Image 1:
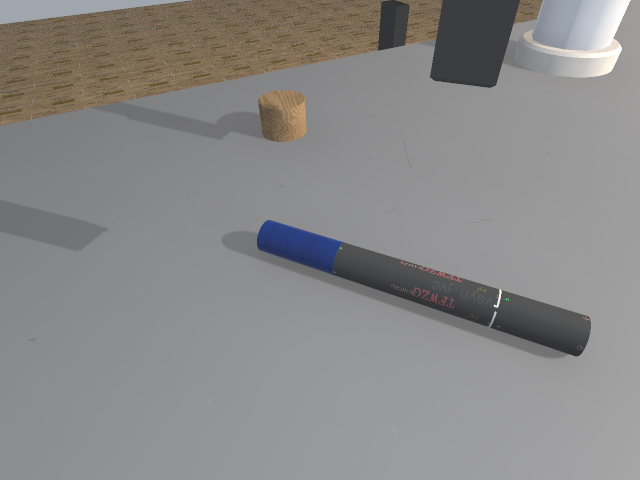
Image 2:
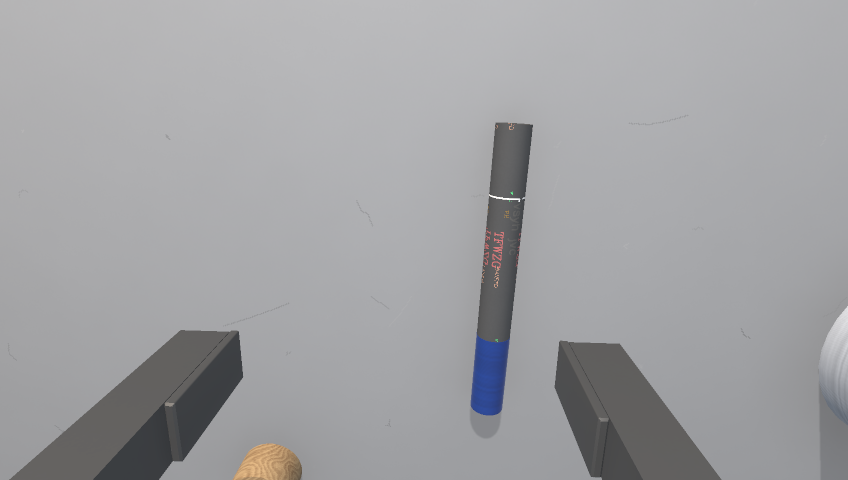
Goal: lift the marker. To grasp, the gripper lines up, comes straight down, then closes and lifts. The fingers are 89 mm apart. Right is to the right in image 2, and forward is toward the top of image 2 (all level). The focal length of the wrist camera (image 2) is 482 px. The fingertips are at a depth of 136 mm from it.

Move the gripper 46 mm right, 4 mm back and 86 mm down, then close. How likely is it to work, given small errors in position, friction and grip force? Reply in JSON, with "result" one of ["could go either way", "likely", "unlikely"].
{"result": "unlikely"}
